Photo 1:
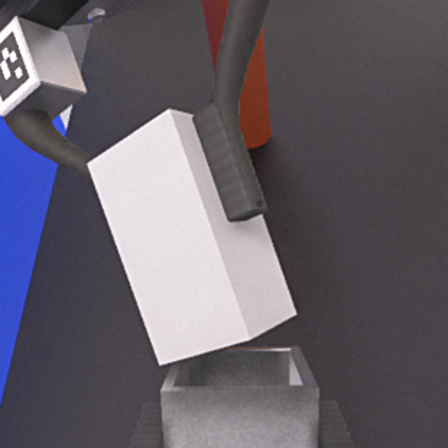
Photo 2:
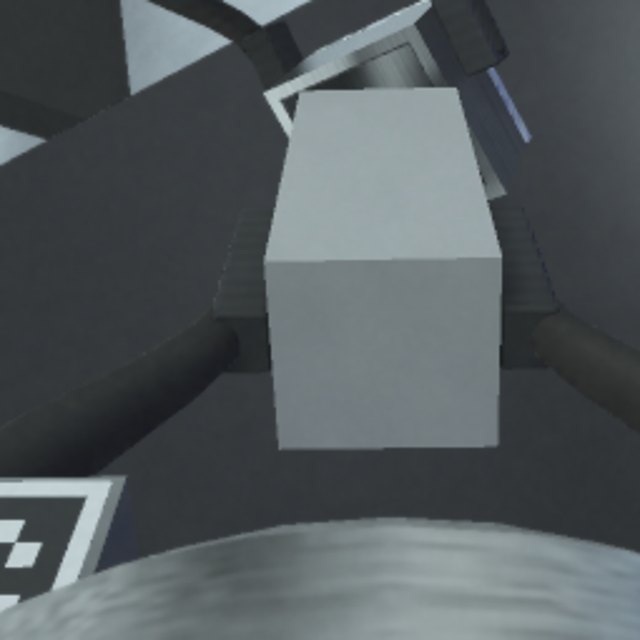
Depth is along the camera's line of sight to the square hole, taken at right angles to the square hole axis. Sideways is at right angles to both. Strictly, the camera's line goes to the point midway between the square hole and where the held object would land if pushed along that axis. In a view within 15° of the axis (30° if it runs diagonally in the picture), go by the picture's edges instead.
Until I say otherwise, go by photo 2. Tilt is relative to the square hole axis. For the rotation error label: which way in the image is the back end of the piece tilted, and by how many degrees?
Right, 16°
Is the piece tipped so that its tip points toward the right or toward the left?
Its tip points toward the left.
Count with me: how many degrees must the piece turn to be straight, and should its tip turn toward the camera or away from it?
13 degrees, toward the camera.
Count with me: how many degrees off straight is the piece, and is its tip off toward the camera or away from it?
13 degrees, away from the camera.
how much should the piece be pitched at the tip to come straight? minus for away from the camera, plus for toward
+13°
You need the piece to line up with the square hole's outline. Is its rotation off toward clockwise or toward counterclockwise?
It's off toward clockwise.
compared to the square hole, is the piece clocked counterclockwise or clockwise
clockwise
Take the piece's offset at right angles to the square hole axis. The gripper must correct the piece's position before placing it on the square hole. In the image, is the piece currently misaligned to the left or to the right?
To the right
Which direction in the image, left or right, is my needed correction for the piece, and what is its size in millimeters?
Left, 2 mm
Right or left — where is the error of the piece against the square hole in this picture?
Right
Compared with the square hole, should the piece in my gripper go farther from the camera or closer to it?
It should go farther from the camera.
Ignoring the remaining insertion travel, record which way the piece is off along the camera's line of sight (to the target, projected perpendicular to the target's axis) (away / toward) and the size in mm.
Toward, 1 mm
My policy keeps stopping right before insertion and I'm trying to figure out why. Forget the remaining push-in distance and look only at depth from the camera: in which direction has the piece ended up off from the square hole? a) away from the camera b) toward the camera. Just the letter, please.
b
